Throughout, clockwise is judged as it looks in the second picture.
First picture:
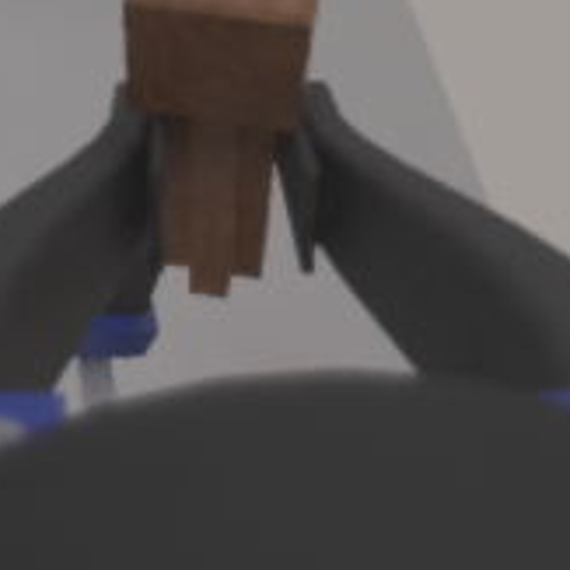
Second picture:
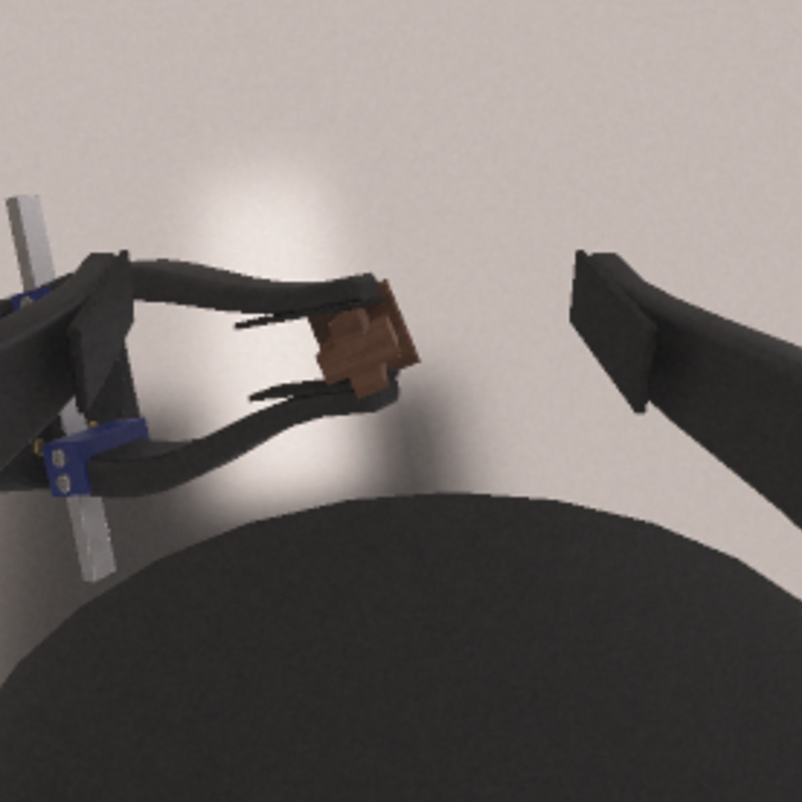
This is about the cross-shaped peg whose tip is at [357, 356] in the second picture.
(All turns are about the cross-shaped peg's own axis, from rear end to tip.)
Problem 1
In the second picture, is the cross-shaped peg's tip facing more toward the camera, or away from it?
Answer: toward

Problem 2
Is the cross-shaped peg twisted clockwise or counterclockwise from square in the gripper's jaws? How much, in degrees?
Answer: counterclockwise, 11 deg

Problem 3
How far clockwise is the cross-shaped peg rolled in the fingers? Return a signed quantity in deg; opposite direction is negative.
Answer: -11
